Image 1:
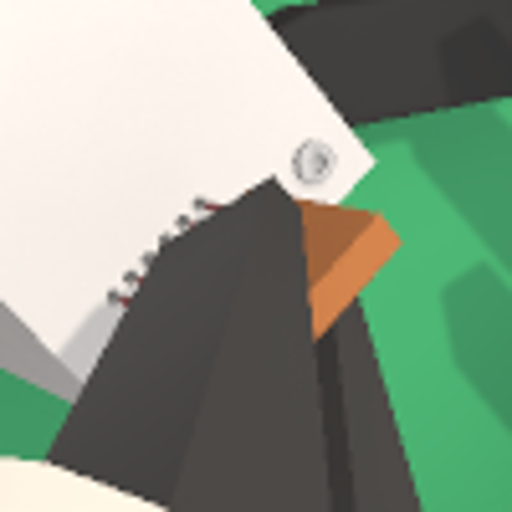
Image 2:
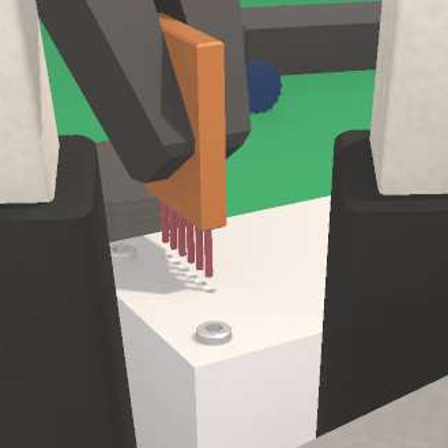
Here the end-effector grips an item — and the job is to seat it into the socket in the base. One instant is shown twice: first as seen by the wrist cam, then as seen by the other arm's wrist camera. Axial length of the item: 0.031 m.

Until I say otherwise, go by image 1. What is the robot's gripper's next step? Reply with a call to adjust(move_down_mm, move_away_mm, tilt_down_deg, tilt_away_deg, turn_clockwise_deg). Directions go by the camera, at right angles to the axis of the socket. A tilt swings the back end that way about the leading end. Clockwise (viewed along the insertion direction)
adjust(0.0, 0.0, 0, 0, 0)
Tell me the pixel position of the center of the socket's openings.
[157, 250]
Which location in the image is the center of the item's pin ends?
[167, 253]
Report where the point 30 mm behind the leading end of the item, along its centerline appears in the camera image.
[327, 297]
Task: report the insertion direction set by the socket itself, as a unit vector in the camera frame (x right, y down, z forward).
[-0.48, -0.15, 0.86]
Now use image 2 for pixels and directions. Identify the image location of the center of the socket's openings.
[187, 272]
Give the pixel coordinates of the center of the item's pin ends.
[186, 258]
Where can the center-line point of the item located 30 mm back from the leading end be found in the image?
[179, 32]
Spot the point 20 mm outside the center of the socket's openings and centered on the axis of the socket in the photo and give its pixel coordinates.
[182, 129]
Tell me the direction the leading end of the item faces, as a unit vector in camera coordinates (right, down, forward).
[-0.03, 0.86, 0.52]
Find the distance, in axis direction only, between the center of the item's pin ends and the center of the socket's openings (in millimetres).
2.1 mm
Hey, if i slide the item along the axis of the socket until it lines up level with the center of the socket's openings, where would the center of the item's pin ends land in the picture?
[187, 272]
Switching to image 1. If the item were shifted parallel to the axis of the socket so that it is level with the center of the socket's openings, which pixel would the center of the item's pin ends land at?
[157, 250]
